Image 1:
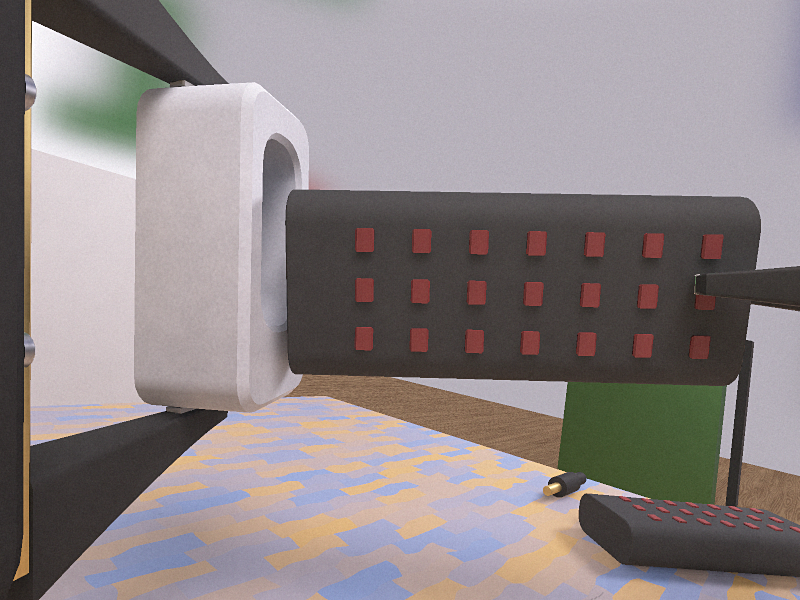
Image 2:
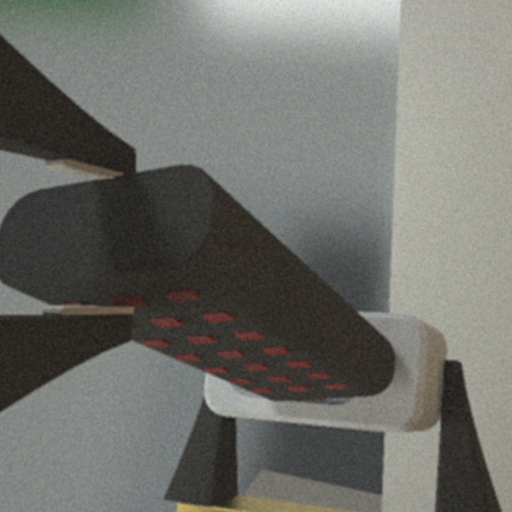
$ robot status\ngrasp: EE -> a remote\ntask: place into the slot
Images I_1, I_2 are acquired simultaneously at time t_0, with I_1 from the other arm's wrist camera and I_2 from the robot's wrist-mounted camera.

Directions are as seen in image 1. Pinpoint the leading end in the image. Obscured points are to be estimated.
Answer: (296,282)

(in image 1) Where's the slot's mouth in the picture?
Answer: (283,234)

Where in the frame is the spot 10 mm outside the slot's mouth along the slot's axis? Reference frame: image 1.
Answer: (323,235)

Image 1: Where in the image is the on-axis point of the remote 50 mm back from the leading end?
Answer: (510,287)

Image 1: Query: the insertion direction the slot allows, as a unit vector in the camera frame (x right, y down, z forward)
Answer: [-0.98, -0.03, 0.19]

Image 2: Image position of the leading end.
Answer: (324,367)

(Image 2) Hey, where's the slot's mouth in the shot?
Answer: (294,365)

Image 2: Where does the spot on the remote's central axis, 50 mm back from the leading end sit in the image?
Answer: (241,316)

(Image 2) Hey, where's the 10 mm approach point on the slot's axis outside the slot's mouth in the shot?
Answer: (279,362)

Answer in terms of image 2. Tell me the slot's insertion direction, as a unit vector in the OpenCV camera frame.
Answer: [0.33, 0.15, 0.93]

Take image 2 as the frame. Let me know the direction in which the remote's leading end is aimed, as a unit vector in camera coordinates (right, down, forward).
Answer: [0.32, 0.30, 0.90]

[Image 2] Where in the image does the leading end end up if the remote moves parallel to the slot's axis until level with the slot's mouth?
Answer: (329,368)

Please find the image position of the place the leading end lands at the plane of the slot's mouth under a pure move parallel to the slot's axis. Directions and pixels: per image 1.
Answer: (281,282)

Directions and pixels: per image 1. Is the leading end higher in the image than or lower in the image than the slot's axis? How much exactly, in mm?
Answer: Lower, 11.2 mm

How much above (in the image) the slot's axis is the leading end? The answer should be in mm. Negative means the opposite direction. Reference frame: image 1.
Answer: -11.2

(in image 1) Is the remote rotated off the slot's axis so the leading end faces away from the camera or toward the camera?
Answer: Toward

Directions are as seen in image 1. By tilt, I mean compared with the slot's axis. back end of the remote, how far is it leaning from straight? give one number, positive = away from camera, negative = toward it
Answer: +9°

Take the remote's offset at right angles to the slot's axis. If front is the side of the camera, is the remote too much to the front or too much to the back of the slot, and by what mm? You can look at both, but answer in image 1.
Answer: Too much to the front, 1.0 mm.

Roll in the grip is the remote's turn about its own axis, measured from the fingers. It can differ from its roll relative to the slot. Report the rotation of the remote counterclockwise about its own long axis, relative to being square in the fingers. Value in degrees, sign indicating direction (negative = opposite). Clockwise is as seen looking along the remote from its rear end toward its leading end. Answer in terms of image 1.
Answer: 8

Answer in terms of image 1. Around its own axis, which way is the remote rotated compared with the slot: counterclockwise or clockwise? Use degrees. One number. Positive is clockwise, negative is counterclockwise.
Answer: -8

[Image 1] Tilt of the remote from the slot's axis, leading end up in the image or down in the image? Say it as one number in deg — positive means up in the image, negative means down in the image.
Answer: 0

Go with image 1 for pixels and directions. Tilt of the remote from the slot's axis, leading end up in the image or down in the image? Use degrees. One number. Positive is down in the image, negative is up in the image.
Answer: 0

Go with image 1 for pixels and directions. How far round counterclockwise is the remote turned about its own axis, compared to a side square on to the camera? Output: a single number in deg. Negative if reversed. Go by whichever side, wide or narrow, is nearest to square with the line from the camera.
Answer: 7
